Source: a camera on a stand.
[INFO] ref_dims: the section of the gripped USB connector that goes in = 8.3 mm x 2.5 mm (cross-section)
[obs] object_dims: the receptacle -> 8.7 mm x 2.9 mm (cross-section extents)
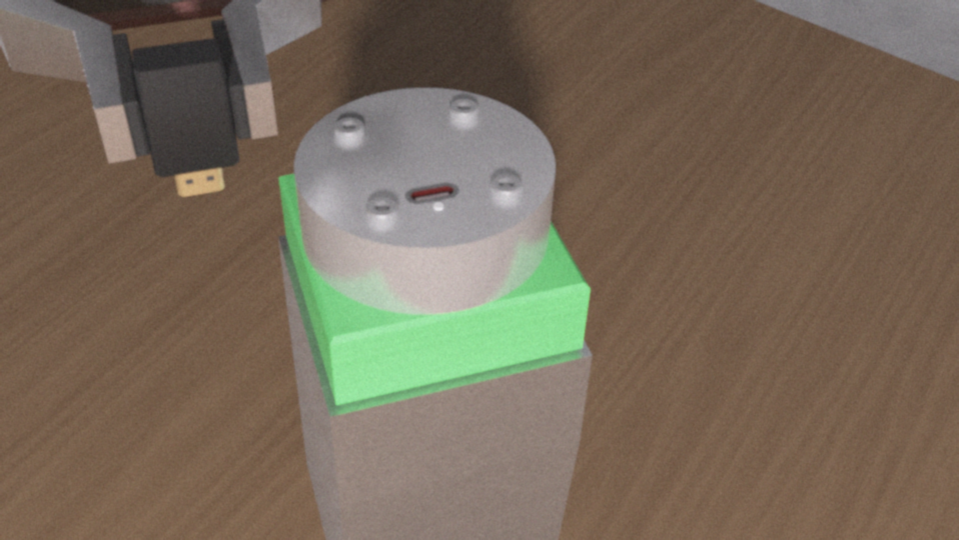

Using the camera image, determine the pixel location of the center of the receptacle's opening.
(432, 193)
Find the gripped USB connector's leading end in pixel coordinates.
(201, 190)
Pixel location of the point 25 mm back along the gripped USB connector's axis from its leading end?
(179, 71)
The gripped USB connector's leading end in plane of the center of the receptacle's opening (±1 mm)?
No
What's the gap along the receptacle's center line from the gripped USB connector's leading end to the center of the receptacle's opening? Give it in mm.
7.8 mm
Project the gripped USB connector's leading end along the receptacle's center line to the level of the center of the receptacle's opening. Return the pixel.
(208, 223)
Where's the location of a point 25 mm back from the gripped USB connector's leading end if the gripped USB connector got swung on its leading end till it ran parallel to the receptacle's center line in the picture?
(178, 71)
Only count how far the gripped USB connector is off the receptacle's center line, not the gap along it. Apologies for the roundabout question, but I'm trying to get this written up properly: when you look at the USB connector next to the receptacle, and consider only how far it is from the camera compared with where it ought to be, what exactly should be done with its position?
Move it farther from the camera
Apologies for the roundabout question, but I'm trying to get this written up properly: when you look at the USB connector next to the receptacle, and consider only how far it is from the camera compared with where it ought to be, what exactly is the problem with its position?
It's too close to the camera
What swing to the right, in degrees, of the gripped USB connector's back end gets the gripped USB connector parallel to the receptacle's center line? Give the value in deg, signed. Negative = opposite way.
0
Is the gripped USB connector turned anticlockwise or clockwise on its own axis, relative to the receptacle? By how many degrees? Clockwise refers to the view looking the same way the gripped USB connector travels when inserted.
0°
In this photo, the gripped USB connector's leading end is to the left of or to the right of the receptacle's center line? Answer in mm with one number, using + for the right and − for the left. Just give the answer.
-42.5
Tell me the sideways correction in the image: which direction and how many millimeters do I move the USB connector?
Right, 42.5 mm
